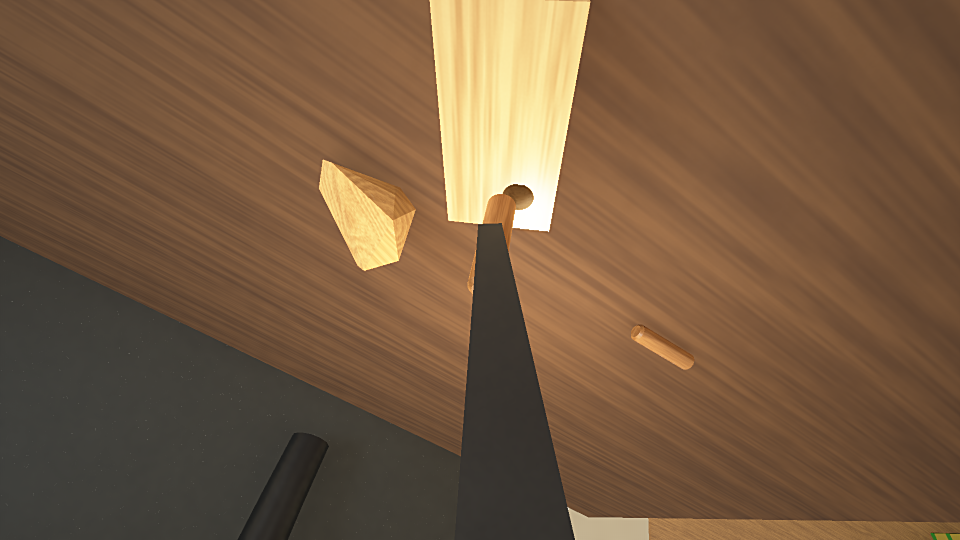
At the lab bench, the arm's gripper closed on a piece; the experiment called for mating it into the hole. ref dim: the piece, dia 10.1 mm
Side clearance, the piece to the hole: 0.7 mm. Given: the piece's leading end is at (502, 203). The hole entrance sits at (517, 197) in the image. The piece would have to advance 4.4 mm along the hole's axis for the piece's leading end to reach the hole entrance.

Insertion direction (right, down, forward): [0.16, -0.73, 0.67]
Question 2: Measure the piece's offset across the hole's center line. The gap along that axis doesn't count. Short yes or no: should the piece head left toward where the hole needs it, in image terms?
No
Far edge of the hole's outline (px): (515, 210)
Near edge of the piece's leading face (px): (503, 195)
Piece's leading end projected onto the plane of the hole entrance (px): (503, 196)
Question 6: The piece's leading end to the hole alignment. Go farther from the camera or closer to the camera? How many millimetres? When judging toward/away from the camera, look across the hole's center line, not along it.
Closer, 0.5 mm
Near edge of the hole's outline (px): (520, 184)
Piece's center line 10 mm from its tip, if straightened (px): (498, 221)
